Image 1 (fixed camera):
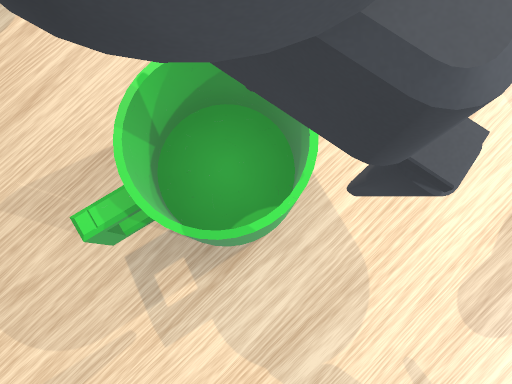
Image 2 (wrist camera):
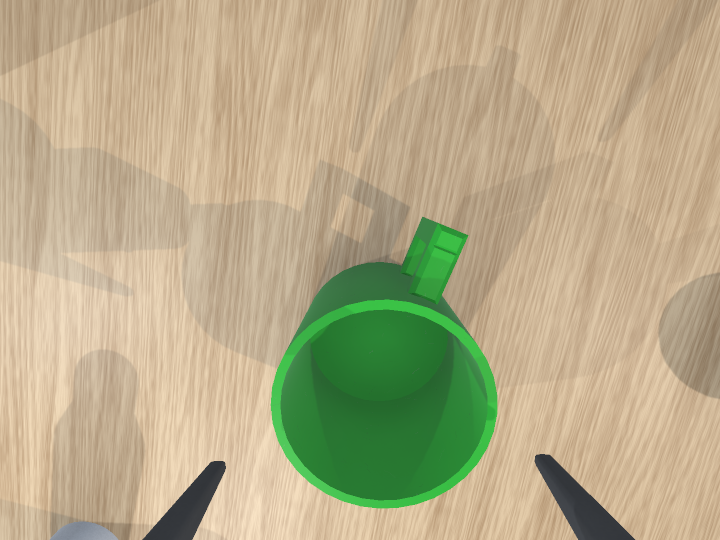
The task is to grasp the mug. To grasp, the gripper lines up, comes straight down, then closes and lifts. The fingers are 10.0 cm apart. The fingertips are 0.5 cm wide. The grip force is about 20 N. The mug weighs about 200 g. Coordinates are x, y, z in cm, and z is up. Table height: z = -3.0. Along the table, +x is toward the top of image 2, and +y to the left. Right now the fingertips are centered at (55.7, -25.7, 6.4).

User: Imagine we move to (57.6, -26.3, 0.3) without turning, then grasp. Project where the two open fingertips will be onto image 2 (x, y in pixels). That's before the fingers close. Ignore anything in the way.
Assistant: (280, 343) and (496, 337)

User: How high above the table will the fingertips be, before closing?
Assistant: 3.3 cm

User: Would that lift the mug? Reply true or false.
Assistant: true

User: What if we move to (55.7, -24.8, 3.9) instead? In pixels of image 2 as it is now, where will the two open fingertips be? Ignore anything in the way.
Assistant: (223, 422) and (482, 415)

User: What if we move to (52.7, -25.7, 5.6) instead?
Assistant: (238, 525) and (518, 521)

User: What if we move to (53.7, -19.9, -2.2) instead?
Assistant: (177, 394) and (360, 389)

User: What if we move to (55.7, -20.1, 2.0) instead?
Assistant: (133, 397) and (362, 391)
